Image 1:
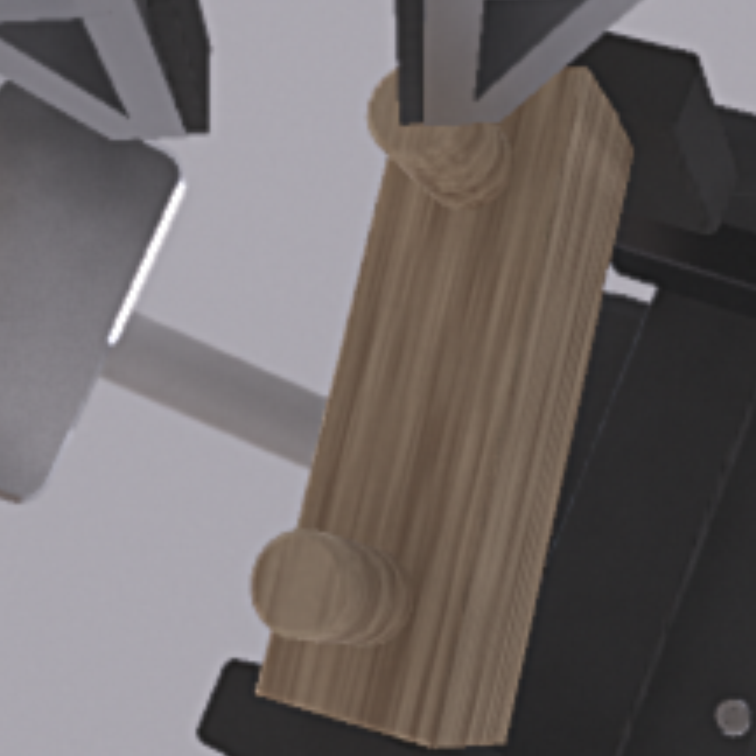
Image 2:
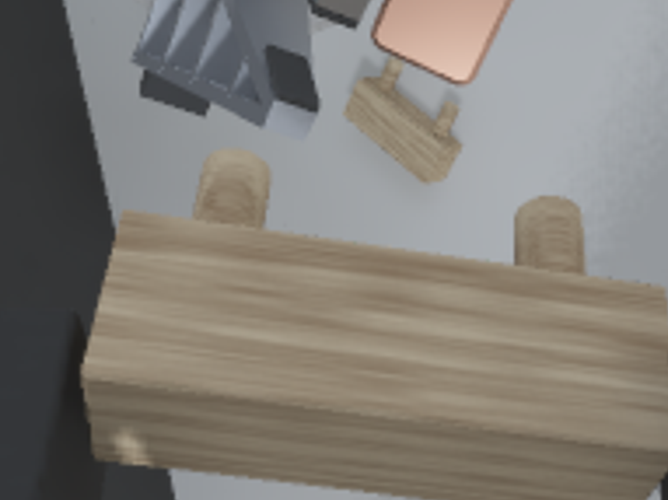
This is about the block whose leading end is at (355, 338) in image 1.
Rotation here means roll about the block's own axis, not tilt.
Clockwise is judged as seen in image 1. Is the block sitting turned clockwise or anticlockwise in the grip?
anticlockwise

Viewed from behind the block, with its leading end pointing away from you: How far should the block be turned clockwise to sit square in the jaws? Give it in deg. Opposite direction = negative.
-9

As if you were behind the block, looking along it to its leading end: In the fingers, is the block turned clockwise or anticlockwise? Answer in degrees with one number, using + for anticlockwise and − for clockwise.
-9

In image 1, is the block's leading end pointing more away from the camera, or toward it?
toward
